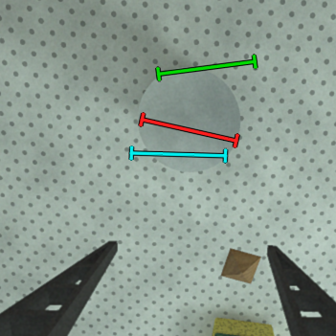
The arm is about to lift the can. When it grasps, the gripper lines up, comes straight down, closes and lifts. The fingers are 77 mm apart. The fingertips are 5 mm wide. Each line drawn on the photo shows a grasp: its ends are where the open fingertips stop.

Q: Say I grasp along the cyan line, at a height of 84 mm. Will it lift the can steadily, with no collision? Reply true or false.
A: false
